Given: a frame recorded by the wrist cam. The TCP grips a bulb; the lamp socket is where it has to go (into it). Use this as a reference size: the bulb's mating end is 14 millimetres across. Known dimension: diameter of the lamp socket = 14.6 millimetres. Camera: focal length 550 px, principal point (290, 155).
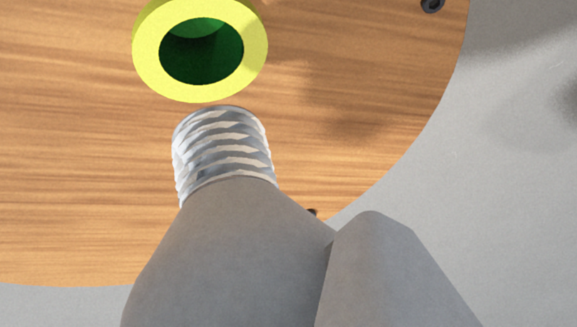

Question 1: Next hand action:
It's lined up and straight, so push it straight in.
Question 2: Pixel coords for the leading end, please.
(217, 135)
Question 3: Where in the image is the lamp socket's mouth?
(201, 53)
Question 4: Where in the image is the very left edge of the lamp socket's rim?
(158, 60)
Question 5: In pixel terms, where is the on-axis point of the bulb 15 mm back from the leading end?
(233, 218)
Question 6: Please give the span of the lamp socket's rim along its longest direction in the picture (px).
86
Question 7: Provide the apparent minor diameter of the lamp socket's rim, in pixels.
68
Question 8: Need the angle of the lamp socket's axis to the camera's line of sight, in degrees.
39.0
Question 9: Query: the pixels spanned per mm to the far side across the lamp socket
4.7
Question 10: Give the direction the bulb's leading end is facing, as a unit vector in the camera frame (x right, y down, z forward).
[-0.23, -0.74, 0.63]
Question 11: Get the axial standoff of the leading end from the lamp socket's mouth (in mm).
19.2
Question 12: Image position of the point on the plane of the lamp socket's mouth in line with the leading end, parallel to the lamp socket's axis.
(201, 53)
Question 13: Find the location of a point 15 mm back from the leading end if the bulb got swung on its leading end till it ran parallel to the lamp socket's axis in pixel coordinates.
(233, 218)
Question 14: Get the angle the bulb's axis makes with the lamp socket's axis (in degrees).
0.4
